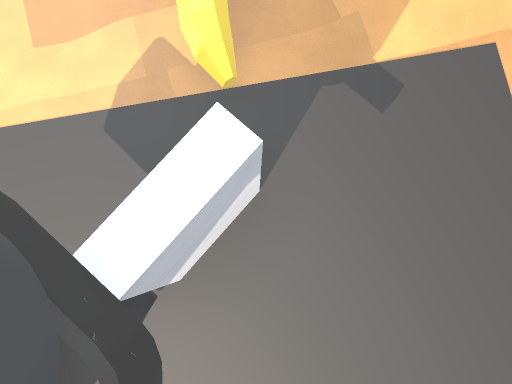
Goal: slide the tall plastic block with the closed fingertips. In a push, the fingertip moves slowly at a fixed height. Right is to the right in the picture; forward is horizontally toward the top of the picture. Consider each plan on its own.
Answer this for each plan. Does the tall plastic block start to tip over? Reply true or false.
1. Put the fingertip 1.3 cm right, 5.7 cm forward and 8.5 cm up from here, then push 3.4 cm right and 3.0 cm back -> true
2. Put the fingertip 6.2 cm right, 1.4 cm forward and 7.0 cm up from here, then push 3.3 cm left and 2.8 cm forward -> true
